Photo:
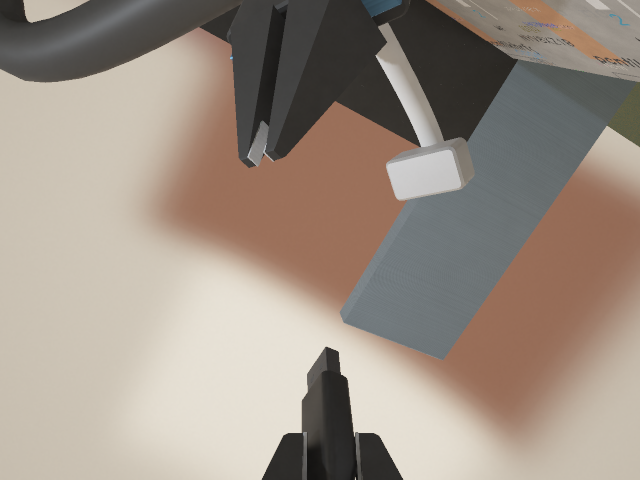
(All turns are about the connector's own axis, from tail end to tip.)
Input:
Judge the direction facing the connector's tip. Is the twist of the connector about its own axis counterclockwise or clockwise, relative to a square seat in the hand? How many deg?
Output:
Counterclockwise, 29°
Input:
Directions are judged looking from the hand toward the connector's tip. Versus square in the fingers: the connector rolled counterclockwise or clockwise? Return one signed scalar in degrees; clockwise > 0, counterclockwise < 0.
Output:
29
